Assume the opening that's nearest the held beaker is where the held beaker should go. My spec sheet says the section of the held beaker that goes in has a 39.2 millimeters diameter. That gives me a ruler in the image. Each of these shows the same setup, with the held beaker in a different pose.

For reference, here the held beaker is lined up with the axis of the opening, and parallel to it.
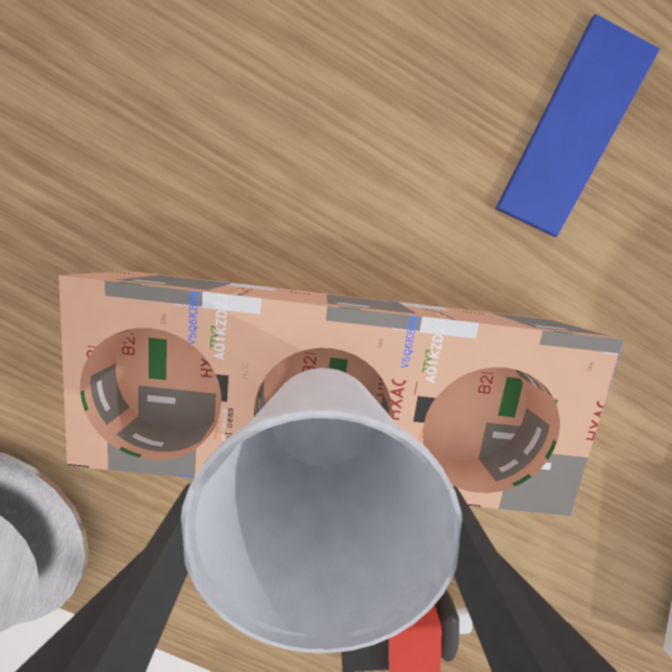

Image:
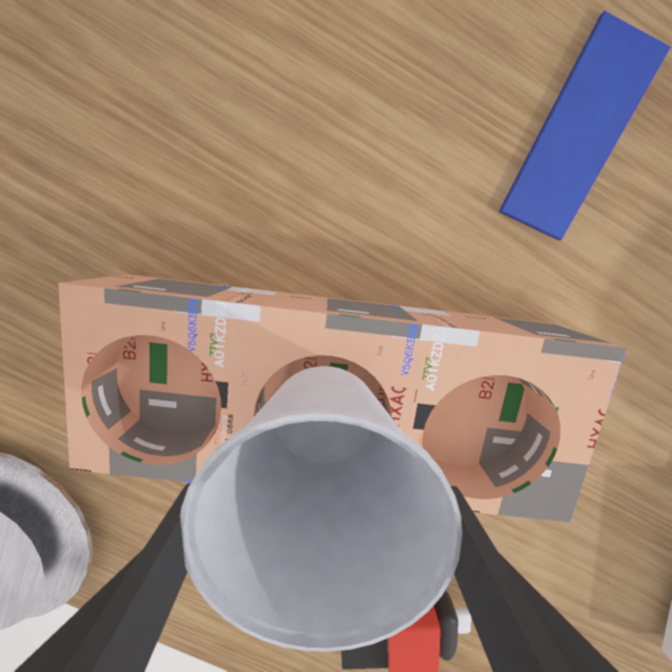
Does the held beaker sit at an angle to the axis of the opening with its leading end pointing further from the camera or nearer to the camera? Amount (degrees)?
0°
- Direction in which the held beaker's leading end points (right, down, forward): [0.01, -0.23, 0.97]

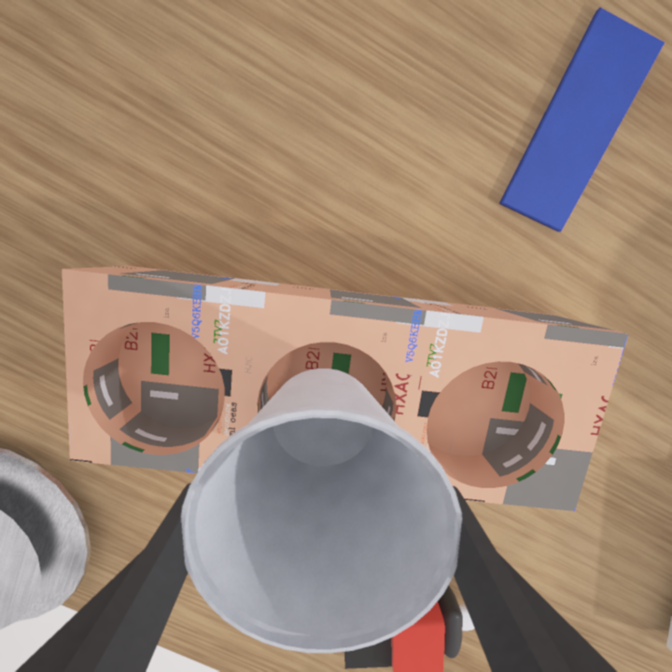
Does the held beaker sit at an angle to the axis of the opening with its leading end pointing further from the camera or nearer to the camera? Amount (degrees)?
0°
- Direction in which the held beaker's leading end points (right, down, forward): [0.00, -0.21, 0.98]

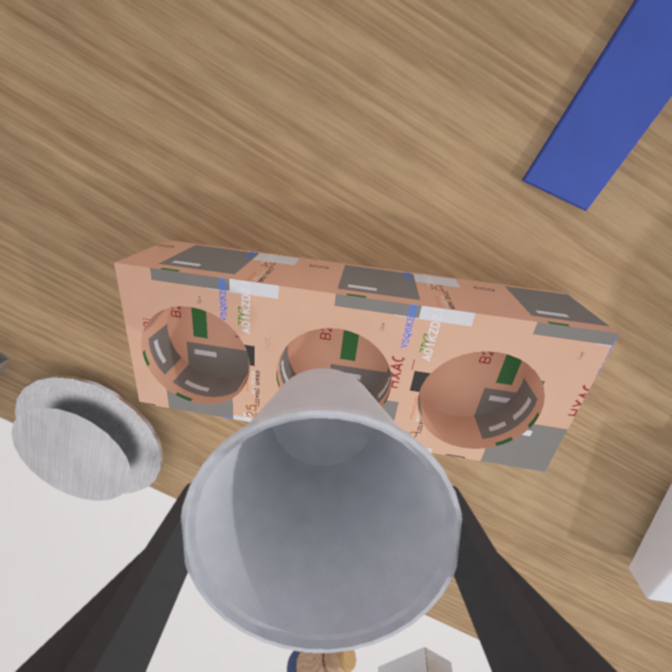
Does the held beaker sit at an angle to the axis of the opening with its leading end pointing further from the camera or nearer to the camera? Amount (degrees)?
16° further
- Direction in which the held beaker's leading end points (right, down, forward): [0.00, -0.21, 0.98]

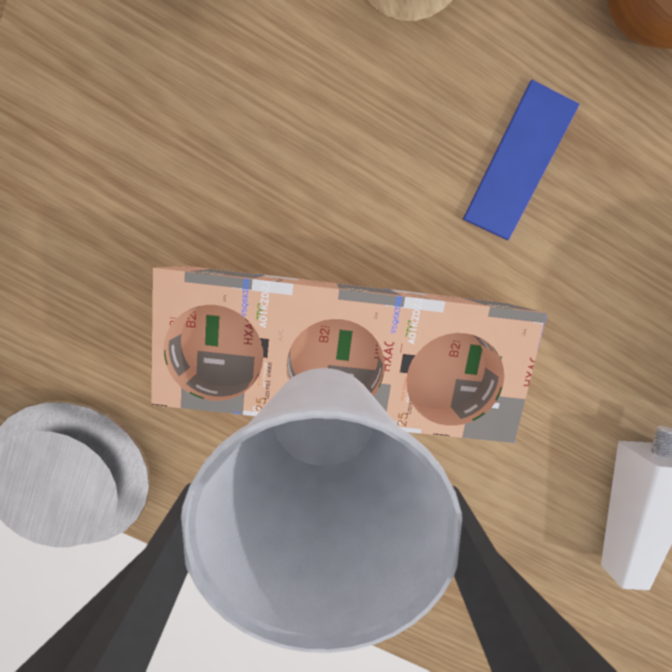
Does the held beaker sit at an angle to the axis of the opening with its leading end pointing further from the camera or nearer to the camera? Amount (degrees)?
0°
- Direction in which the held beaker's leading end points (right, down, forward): [0.00, -0.22, 0.98]

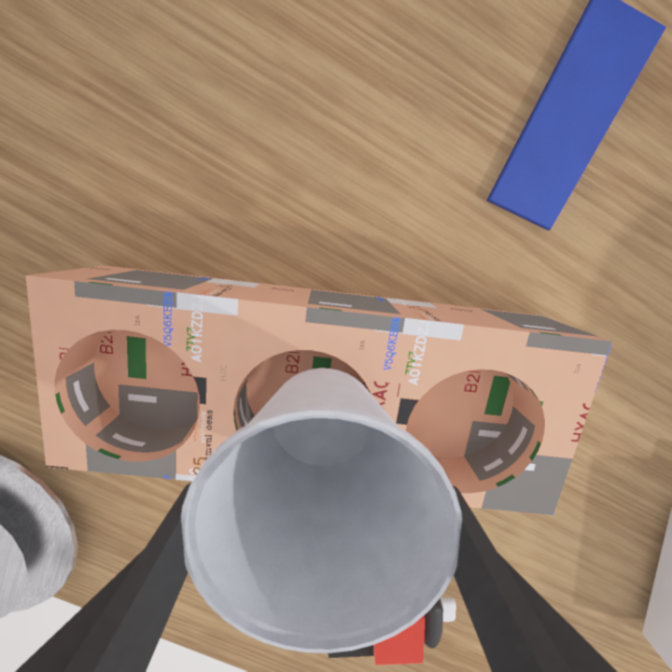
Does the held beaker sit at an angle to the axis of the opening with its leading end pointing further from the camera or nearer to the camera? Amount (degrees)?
3° further
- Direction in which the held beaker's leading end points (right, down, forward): [0.00, -0.21, 0.98]

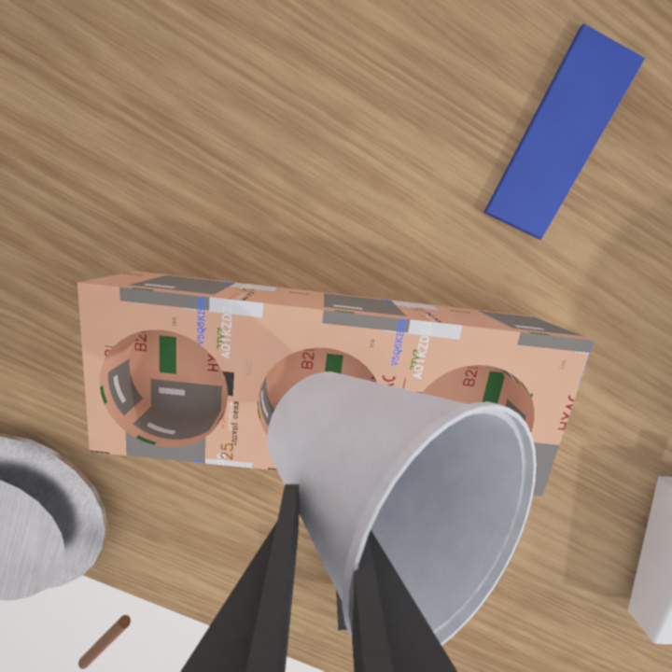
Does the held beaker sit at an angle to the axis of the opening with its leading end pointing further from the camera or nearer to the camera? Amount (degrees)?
3° further
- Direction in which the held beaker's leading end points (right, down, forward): [-0.53, -0.20, 0.82]

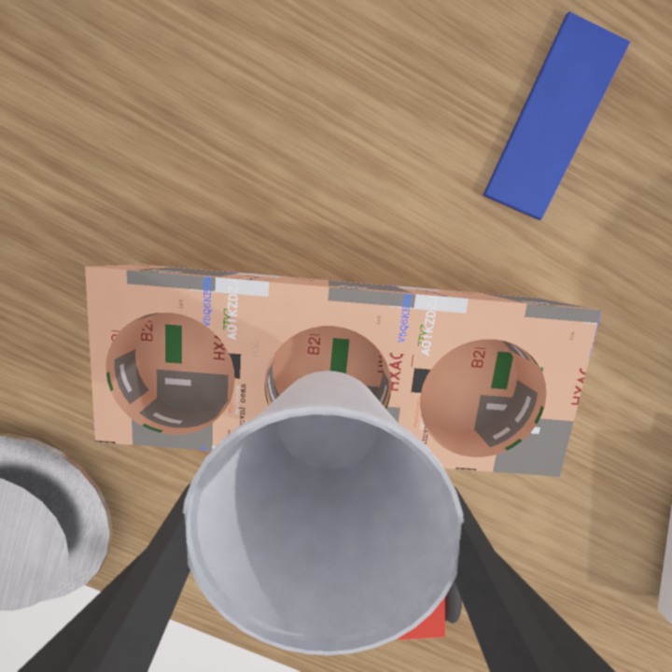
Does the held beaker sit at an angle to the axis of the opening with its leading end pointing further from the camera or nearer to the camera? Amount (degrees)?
2° further
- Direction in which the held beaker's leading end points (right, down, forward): [0.03, -0.19, 0.98]
